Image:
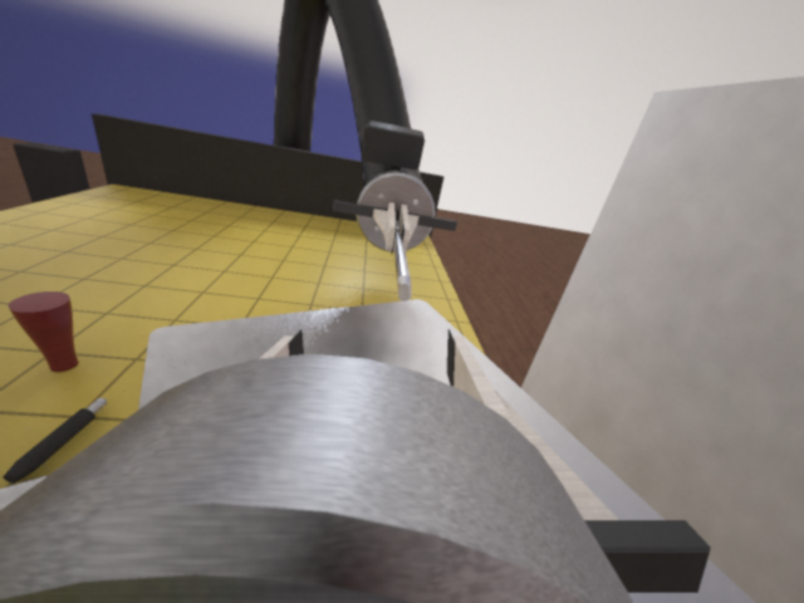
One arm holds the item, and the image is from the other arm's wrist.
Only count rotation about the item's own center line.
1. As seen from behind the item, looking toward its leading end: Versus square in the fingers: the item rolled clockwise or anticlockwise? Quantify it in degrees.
Clockwise, 14°
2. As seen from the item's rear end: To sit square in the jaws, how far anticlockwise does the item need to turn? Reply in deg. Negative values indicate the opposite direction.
14
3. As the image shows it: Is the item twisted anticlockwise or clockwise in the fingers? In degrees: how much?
Anticlockwise, 14°
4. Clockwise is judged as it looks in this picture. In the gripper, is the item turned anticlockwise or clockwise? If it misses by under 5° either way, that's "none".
Anticlockwise
